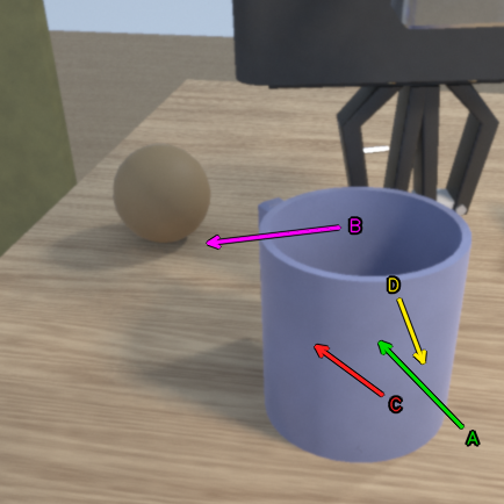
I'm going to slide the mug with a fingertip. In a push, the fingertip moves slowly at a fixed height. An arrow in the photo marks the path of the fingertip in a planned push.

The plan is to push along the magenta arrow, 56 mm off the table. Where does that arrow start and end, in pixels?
From (338, 227) to (209, 243)

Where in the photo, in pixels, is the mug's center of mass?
(349, 327)

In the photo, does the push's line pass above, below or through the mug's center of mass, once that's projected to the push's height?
Above it

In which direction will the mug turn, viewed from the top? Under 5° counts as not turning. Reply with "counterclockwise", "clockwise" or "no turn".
counterclockwise
